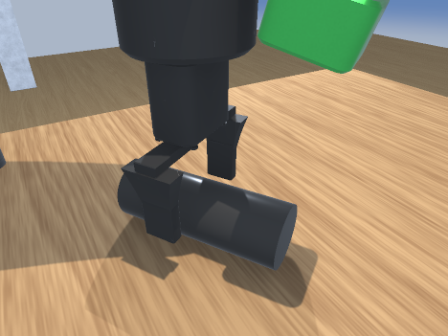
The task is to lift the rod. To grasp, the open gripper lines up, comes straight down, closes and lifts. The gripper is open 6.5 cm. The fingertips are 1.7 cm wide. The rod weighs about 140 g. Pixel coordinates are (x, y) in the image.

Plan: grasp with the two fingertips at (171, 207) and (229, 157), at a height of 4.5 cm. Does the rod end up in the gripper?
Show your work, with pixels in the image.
Way in: clear.
Between the pads: nothing. They close 0.3 cm short of it.
Answer: No
